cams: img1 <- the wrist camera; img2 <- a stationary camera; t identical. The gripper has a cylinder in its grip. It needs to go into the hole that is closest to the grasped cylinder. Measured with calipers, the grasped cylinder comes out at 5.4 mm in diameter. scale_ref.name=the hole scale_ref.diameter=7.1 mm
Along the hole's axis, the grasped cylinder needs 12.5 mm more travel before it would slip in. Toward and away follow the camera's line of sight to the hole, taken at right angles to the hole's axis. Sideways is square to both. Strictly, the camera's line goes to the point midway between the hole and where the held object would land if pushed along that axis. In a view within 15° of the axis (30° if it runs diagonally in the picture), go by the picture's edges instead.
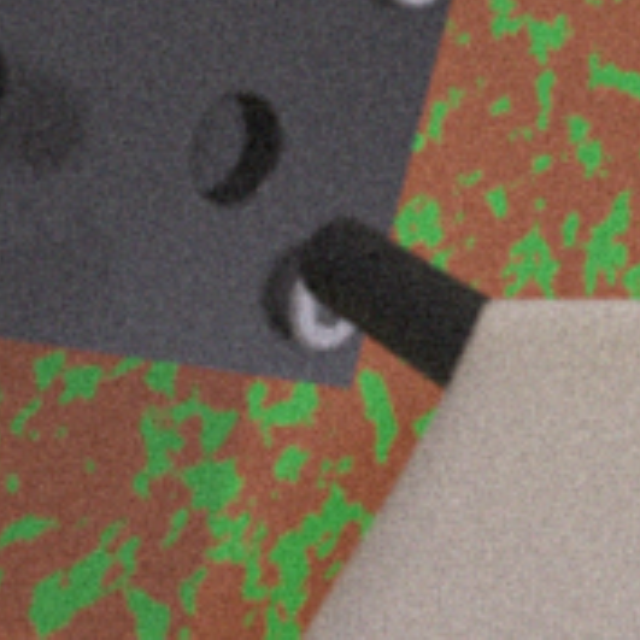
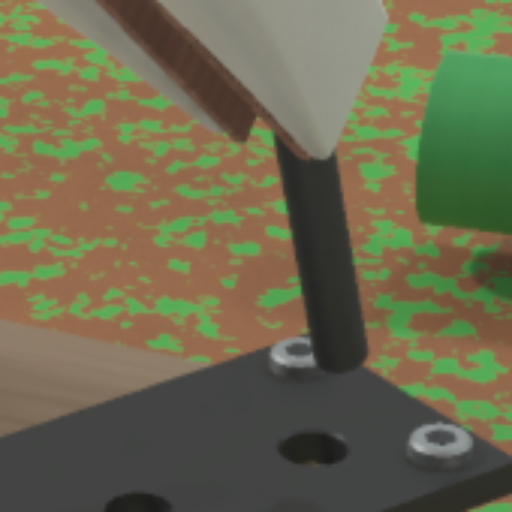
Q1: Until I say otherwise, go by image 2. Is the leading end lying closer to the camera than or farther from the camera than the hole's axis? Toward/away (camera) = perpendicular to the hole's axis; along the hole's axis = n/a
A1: Closer
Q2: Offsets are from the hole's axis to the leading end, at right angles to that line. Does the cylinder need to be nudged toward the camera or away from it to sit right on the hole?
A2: Away from it
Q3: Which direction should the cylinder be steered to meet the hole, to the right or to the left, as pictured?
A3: It should be steered to the left.
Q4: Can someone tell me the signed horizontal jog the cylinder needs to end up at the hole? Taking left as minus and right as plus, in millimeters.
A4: -2.4 mm
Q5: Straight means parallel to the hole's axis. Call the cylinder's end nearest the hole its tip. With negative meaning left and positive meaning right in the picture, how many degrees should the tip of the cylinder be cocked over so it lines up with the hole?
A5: -9°
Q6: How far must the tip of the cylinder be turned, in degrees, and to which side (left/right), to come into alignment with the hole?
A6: 9 degrees, left
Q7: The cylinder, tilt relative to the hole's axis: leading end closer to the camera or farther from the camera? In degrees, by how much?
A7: Farther, 14°
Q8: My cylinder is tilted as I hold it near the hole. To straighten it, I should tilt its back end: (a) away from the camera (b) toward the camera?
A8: a
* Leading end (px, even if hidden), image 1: x=336, y=259
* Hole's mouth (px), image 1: x=237, y=149
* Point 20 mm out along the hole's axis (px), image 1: x=446, y=211
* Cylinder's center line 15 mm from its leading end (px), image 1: x=442, y=327
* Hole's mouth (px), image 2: x=313, y=447
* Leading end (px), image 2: x=341, y=358
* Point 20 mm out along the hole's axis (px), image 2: x=321, y=273
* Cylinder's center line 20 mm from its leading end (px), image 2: x=314, y=203
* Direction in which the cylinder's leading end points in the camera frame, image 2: [0.27, 0.67, 0.69]
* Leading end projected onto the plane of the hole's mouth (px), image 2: x=336, y=467
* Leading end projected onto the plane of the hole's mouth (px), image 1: x=211, y=217
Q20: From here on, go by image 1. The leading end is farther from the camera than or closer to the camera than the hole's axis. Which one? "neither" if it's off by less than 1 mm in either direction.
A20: neither
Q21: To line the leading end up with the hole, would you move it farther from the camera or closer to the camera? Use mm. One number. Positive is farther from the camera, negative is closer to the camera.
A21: 0.3
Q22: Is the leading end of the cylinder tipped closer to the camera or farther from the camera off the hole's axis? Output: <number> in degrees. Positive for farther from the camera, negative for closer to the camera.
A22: 16
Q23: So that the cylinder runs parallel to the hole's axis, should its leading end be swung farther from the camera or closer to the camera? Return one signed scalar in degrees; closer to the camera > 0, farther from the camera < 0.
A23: 16
